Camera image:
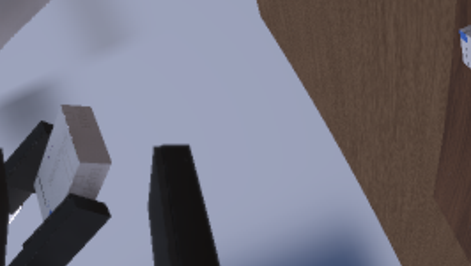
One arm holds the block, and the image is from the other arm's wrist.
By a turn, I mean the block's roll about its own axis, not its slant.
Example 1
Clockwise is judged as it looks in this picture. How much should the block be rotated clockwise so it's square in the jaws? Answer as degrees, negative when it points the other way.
-5
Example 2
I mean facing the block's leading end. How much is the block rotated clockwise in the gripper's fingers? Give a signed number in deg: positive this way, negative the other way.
5
